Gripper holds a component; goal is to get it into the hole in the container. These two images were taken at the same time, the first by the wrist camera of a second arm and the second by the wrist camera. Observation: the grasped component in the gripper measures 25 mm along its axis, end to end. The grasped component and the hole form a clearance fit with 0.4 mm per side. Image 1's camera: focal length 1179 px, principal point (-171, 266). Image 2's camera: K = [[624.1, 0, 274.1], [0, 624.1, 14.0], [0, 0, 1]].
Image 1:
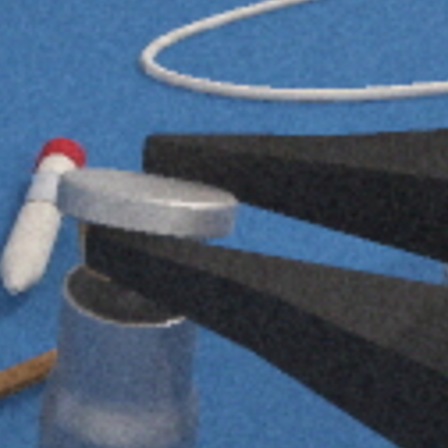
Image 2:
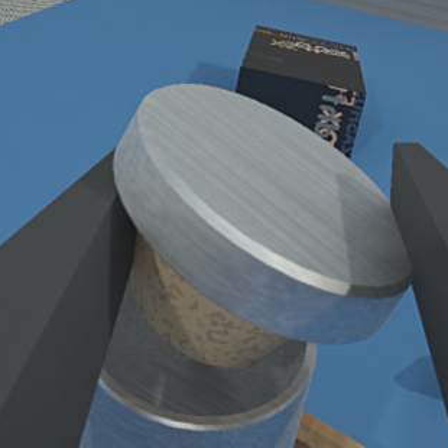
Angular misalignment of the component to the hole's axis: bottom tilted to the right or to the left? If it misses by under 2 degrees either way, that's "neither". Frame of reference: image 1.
Left

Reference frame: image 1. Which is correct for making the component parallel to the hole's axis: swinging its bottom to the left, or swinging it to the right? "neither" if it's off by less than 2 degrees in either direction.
Right

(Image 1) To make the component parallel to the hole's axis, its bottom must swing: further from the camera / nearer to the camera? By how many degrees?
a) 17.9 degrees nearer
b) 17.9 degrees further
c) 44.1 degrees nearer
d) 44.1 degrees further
b

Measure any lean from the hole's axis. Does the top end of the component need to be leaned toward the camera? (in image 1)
Yes
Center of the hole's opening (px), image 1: (131, 288)
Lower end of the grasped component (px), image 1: (131, 275)
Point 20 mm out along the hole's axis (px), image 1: (138, 224)
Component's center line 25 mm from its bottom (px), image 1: (147, 185)
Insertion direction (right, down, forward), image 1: [0.04, 0.86, 0.51]
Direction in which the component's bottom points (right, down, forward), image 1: [-0.11, 0.96, 0.24]
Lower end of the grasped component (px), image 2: (204, 297)
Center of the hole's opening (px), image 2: (200, 320)
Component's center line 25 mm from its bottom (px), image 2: (283, 171)
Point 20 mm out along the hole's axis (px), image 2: (223, 211)
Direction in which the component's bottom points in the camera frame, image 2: [-0.50, 0.85, 0.19]
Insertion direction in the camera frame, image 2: [-0.20, 0.95, 0.24]
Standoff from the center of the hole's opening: 4 mm
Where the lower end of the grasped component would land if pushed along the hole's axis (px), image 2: (200, 319)
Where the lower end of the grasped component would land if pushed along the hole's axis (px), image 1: (130, 288)
